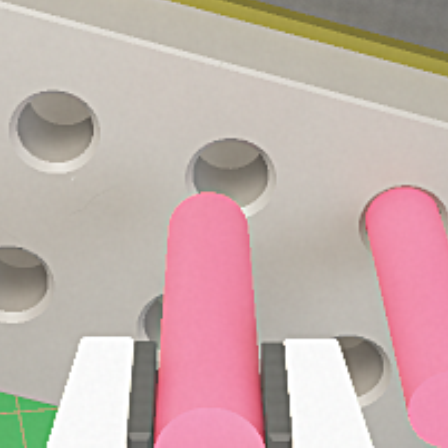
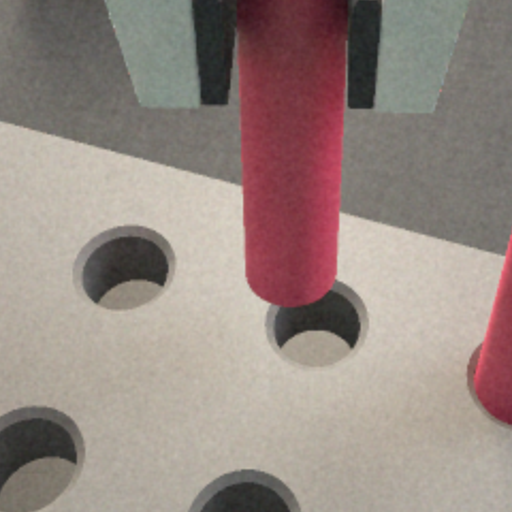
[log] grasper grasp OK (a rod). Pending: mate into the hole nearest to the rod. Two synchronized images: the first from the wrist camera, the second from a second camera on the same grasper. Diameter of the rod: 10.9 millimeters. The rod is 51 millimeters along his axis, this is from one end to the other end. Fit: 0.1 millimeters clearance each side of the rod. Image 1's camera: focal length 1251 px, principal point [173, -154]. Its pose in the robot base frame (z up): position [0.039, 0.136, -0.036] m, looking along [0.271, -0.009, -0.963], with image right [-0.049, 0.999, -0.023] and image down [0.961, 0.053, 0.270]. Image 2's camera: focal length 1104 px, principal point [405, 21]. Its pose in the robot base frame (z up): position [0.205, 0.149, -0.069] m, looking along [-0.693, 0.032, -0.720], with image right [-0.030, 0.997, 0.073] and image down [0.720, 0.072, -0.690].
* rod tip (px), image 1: [208, 231]
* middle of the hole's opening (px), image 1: [230, 179]
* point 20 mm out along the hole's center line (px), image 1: [233, 260]
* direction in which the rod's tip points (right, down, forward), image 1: [0.03, -0.12, 0.99]
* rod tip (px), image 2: [291, 269]
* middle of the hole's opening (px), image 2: [317, 322]
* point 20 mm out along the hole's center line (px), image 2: [319, 236]
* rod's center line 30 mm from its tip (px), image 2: [292, 78]
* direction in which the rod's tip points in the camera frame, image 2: [-0.07, 0.79, 0.61]
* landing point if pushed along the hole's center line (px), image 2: [291, 323]
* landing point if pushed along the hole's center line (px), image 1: [208, 180]
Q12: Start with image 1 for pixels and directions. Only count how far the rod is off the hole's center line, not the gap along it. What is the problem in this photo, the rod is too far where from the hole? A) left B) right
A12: A
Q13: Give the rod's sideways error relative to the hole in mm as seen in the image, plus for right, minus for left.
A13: -3.3 mm
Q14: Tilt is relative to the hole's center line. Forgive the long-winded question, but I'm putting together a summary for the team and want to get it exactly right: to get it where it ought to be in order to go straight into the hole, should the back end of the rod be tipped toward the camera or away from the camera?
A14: Away
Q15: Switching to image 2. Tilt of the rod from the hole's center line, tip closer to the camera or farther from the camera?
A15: closer
